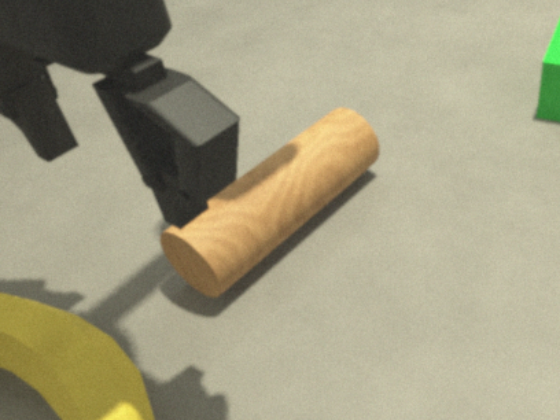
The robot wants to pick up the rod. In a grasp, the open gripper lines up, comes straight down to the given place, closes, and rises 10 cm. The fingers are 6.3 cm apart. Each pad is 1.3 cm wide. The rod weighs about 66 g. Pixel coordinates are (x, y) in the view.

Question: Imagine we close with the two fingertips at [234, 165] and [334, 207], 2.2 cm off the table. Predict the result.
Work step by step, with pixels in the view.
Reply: Way in: clear.
The fingers overlap it by 1.4 cm from their tips.
Width at the pads: 3.4 cm
Once gripped, the pads press on it about 15° from head-on.
Weight: about 66 g
Center of mass: [281, 194], 0.2 cm horizontally from the middle of where it's gripped
The pads can hold that.
Answer: It's held firmly, and lifts cleanly.
